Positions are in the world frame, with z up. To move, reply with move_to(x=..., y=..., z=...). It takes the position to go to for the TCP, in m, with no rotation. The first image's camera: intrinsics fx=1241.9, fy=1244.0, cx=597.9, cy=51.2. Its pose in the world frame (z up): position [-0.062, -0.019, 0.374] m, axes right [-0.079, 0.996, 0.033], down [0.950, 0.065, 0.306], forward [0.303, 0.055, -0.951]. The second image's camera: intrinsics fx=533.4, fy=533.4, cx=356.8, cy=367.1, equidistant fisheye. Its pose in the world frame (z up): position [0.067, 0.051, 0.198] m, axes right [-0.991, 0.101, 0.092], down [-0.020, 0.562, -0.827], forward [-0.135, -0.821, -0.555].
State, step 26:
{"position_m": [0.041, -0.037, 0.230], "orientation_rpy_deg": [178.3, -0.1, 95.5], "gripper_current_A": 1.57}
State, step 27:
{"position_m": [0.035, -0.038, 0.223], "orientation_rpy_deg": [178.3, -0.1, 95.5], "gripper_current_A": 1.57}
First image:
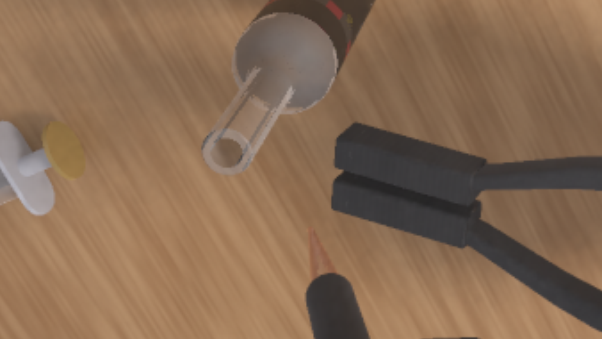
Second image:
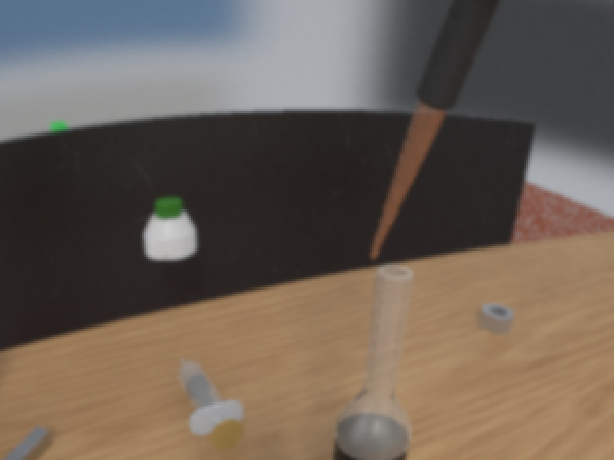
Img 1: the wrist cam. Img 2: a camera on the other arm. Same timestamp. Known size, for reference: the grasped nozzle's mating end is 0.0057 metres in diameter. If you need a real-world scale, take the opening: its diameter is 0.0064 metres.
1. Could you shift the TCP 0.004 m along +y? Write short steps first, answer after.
Now at [0.035, -0.038, 0.223]
Move by [0.000, 0.004, 0.000]
x: 0.035 + 0.000 = 0.035
y: -0.038 + 0.004 = -0.034
z: 0.223 + 0.000 = 0.223
So: move_to(x=0.035, y=-0.034, z=0.223)
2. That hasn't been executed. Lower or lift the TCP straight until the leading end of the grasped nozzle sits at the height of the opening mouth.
move_to(x=0.035, y=-0.038, z=0.211)
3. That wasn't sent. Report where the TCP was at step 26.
[0.041, -0.037, 0.230]
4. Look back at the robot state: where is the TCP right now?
[0.035, -0.038, 0.223]
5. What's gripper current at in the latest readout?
1.57 A
